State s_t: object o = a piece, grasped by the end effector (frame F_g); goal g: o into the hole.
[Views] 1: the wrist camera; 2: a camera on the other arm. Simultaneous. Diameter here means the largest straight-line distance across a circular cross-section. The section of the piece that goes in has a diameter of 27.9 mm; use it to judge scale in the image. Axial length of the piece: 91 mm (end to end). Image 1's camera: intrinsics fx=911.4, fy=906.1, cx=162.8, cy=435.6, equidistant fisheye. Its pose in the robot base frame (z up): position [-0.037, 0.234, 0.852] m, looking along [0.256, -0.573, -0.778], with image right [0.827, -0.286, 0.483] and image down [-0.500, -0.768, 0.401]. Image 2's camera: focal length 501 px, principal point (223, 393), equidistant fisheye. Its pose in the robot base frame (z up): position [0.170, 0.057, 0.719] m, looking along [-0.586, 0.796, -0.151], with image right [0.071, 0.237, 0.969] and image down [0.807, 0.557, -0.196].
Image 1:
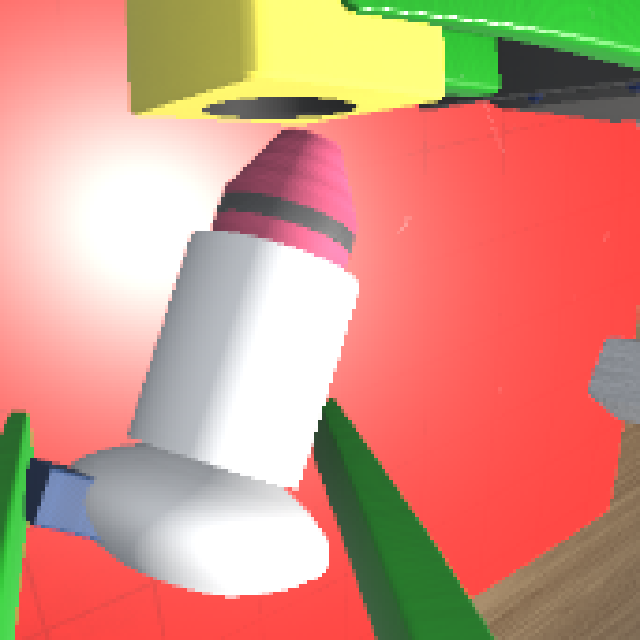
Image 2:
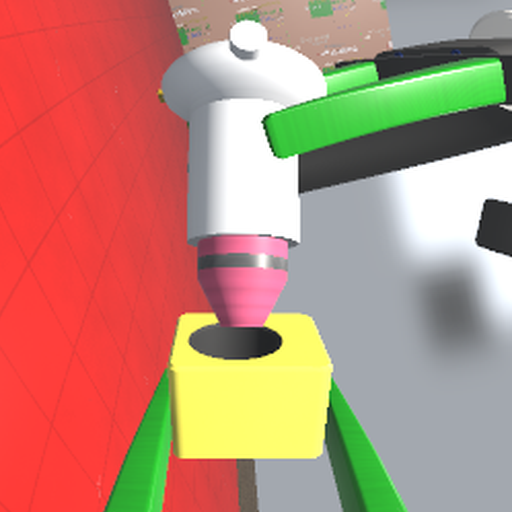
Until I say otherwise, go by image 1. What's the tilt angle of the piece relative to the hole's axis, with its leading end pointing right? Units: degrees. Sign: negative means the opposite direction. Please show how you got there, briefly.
Leading end at (310, 142)
50 mm back along its center line: (239, 374)
If it were straight, that would be at (315, 383)
The difference has a component of 74.1 px left
At about 4.95 px/mm, that's 74.1 / 4.95 = 15.0 mm
Its rear end leans asin(15.0 / 50) = 17° that way, so its leading end points right
Answer: 17

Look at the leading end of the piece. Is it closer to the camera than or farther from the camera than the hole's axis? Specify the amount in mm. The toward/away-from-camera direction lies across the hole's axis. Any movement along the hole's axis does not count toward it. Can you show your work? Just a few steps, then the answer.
Image 1: leading end at (310, 142), hole at (279, 108)
Image 2: leading end at (241, 326), hole at (235, 339)
Let g be the gap along the axis, d the offset away from image 1's camera, and s the offset to the right in image 1
s ≈ 6.0 mm
In image 1 it looks 7.2 mm out along the axis: 0.99 g + 0.15 d = 7.2
In image 2 it looks 1.8 mm across the axis (right is positive): -0.79 d + 0.61 s = 1.8
Solving: g = 6.9 mm, d = 2.4 mm
Answer: Farther, 2.4 mm

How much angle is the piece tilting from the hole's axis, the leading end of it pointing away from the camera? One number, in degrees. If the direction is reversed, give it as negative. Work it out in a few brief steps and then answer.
If it were straight, the piece would be seen about 84° from end-on
It's seen about 70° from end-on
Its rear end leans 84 - 70 = 14° closer to the camera, so its leading end points farther from the camera
Answer: 14

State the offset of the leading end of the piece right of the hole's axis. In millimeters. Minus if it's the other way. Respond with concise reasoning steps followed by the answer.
Leading end at (310, 142), hole at (279, 108)
Gap along the axis ≈ 7.0 mm
Pushed straight in, it lands at (309, 109)
Its miss has a component of 29.6 px right
Scale that way ≈ 4.94 px/mm
Offset = 29.6 / 4.94 = 6.0 mm
Answer: 6.0
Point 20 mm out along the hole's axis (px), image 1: (282, 205)
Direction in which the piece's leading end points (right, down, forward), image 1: [0.30, -0.95, -0.02]
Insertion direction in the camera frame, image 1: [-0.03, -0.98, -0.21]
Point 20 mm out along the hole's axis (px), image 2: (236, 280)
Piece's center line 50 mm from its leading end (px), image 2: (243, 171)
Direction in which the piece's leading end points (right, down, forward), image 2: [-0.01, 0.99, 0.14]
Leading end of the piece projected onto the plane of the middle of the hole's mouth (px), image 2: (241, 347)

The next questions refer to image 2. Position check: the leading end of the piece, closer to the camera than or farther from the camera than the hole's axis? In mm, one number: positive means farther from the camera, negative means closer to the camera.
-6.1

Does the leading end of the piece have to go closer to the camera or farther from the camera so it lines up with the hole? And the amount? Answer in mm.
Farther, 6.1 mm
